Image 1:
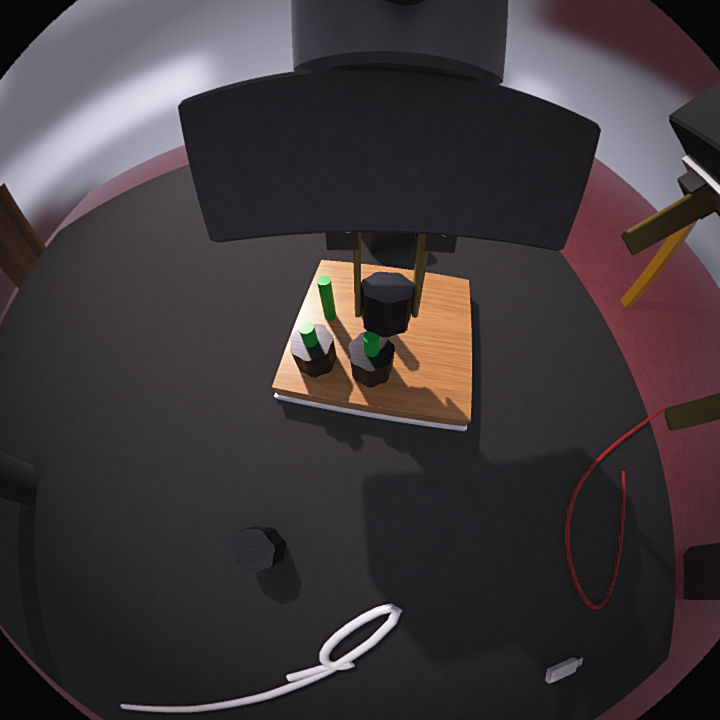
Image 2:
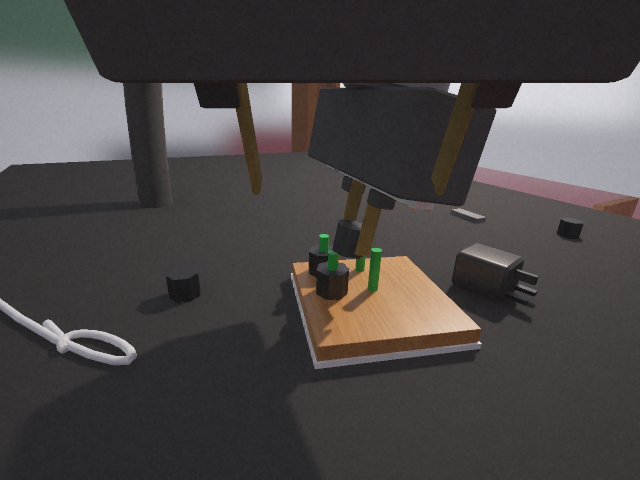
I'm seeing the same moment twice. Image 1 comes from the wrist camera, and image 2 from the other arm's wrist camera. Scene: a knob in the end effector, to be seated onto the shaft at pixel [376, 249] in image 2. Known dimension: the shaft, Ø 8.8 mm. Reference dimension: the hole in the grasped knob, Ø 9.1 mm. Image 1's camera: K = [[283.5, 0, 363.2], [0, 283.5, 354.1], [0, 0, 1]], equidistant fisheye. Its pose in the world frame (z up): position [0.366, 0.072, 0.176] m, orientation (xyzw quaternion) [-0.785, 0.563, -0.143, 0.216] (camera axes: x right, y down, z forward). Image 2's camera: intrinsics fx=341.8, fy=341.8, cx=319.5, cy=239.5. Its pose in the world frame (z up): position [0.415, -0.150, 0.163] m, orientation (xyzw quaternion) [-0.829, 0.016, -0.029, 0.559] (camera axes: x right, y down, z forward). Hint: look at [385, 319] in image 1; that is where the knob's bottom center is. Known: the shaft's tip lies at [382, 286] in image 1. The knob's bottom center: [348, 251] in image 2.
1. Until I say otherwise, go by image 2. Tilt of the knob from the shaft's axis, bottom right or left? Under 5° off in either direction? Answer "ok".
Left
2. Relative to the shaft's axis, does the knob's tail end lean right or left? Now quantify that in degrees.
Right, 9°
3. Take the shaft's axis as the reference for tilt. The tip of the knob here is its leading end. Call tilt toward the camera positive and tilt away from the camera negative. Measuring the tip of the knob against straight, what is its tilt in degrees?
+4°
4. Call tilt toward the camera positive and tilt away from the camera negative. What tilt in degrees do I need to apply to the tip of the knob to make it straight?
-4°
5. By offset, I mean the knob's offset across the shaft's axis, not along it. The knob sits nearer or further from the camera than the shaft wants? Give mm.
Nearer, 14.3 mm.
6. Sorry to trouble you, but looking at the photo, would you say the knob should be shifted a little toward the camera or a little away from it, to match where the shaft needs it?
away
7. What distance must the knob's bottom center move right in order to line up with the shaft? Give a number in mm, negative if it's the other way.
22.3
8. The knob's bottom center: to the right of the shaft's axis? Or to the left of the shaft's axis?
Left
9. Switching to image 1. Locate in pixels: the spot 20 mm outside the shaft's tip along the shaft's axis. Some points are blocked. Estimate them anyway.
[383, 261]
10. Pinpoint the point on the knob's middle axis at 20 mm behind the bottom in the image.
[387, 289]
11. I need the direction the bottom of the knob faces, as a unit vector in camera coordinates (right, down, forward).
[0.00, 0.65, 0.76]
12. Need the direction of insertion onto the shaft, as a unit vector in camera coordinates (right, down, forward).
[0.02, 0.50, 0.87]
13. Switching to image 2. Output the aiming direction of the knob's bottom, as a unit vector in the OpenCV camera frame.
[-0.20, 0.93, 0.32]
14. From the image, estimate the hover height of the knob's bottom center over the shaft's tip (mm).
2.4 mm
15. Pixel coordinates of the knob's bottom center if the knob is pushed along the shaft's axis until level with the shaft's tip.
[347, 254]
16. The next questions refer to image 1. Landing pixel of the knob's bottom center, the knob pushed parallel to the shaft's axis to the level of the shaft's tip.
[385, 322]
